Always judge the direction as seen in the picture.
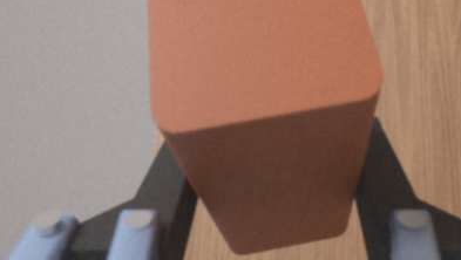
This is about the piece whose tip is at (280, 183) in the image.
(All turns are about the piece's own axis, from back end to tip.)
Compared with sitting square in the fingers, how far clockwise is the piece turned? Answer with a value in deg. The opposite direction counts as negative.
-9.7
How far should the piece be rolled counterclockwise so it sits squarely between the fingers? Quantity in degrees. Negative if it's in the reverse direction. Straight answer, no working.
-9.7
